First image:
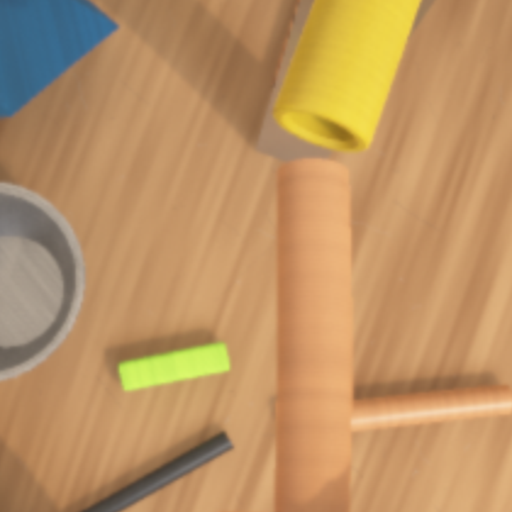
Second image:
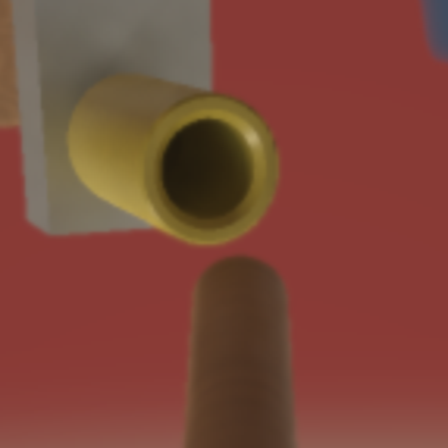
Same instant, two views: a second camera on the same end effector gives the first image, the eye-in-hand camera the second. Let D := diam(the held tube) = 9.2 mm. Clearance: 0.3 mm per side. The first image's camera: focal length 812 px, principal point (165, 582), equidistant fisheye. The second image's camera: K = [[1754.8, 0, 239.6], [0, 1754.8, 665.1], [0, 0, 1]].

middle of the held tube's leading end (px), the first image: (312, 173)
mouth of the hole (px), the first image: (319, 131)
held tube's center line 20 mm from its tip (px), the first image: (314, 322)
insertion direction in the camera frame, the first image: [0.33, -0.91, -0.25]
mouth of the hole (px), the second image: (210, 170)
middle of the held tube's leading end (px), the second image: (240, 301)
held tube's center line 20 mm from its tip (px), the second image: (240, 386)
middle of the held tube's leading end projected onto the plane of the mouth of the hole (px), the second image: (210, 284)
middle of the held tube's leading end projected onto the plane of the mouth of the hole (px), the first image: (336, 108)
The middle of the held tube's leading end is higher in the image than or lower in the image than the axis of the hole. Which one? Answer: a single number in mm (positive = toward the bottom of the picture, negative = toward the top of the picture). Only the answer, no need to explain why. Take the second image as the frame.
10.1
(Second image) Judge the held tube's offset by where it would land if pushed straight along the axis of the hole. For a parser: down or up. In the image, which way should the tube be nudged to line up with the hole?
up
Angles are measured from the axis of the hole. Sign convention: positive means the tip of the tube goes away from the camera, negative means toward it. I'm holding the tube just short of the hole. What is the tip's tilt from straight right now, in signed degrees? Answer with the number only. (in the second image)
12
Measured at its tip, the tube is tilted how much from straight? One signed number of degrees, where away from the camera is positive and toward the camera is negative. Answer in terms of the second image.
+12°
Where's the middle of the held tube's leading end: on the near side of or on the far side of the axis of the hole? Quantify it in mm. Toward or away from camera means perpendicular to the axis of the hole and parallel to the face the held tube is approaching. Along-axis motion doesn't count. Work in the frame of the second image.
far side, 4.8 mm
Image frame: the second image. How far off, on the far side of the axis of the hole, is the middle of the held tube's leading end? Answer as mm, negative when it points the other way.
4.8
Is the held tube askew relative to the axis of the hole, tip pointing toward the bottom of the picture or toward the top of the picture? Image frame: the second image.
up
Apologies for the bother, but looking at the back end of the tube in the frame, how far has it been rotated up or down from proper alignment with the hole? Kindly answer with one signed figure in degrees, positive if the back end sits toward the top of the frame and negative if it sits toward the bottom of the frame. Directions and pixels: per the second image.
-17°
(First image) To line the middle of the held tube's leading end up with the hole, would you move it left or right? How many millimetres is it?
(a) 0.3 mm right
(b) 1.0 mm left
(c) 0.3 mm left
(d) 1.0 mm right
b
